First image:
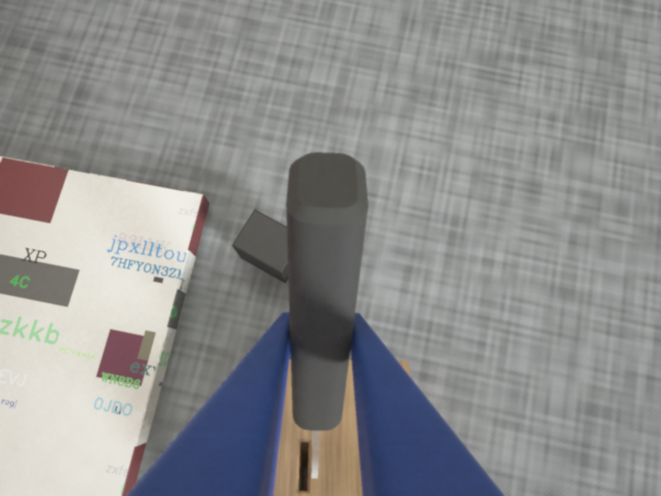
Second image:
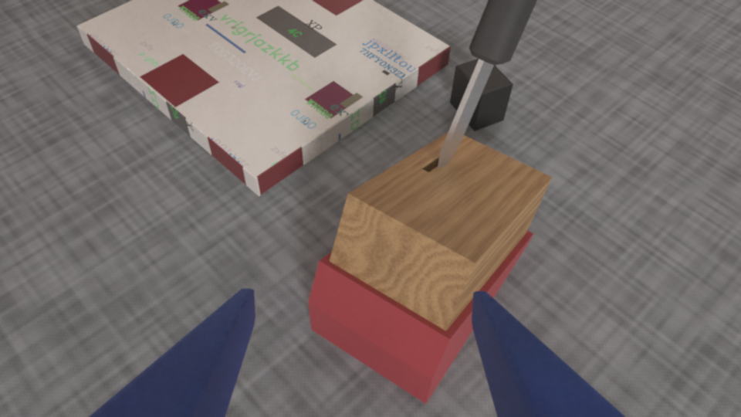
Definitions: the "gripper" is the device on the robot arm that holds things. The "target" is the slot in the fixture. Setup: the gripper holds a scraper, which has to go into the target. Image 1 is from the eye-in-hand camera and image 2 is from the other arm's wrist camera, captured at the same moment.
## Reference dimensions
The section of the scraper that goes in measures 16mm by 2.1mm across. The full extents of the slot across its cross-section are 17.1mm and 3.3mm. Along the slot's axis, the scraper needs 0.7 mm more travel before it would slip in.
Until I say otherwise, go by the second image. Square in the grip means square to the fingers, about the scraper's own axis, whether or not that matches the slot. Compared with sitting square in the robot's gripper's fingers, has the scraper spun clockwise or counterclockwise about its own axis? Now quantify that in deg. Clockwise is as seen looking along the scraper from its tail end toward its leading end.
0°
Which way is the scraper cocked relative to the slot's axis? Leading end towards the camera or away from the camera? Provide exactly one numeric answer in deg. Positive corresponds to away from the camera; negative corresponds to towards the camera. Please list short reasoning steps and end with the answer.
Leading end at [442, 165]
50 mm back along its center line: [490, 53]
If it were straight, that would be at [482, 54]
The difference has a component of 3.6 px away from the camera
At about 0.69 px/mm, that's 3.6 / 0.69 = 5.2 mm
Its tail end leans asin(5.2 / 50) = 6° that way, so its leading end points towards the camera
Final answer: -6
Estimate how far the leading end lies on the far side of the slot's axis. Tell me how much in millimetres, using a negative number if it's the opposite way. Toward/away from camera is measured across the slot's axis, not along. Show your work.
The second image: leading end at [442, 165], slot at [433, 163]
The first image: leading end at [314, 463], slot at [303, 465]
Let g be the gap along the axis, d the offset away from the second image's camera, and s the offset to the right in the second image
s ≈ 3.9 mm
In the second image it looks 0.2 mm out along the axis: 0.9 g + 0.43 d = 0.2
In the first image it looks 0.0 mm out along the axis: 0.25 g + 0.95 d + 0.17 s = 0.0
Solving: g = 0.6 mm, d = -0.9 mm
Final answer: -0.9
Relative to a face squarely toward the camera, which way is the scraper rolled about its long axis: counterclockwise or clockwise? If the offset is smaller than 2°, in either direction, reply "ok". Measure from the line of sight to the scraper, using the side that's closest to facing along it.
clockwise
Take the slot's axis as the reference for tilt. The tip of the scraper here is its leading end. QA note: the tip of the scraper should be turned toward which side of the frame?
Right
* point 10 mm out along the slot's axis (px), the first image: [303, 457]
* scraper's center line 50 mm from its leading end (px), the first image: [317, 397]
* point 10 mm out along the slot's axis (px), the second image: [440, 142]
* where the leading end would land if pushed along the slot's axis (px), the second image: [442, 167]
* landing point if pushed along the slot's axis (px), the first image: [314, 464]
